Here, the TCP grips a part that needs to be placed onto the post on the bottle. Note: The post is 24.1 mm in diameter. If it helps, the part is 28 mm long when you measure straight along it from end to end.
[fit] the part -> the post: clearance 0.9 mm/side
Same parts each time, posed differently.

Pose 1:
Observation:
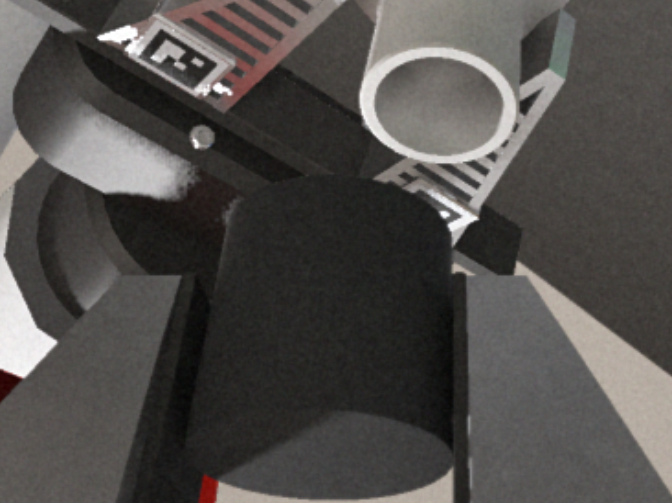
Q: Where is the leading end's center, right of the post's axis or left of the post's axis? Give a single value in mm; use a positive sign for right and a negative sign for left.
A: -10.3

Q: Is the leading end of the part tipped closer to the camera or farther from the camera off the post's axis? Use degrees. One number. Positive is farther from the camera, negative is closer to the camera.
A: -7

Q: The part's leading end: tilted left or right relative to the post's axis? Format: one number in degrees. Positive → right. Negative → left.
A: -6
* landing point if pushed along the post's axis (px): (370, 103)
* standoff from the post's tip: 26.6 mm

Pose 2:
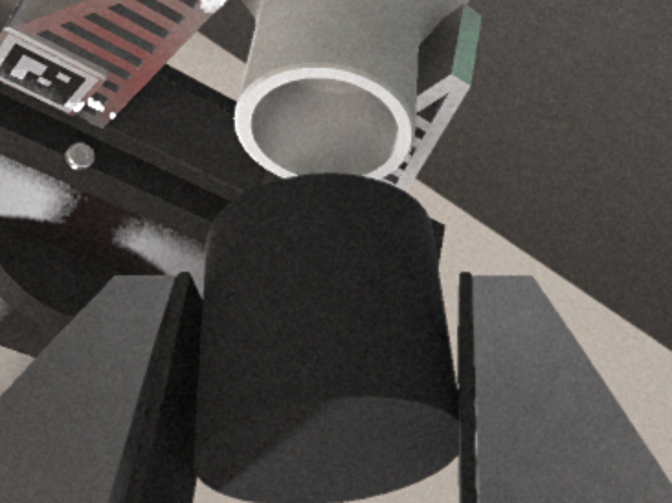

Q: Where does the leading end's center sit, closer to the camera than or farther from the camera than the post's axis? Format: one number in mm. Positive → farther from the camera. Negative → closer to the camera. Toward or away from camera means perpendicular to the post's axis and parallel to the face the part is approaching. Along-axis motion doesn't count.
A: 6.0

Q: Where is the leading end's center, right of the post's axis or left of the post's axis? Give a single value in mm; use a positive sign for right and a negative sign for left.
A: 1.4

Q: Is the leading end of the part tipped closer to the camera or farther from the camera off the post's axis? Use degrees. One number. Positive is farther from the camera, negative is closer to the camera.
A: -1

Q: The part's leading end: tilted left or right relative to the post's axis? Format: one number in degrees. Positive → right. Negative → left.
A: -8
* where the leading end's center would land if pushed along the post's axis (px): (331, 163)
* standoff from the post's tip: 13.5 mm
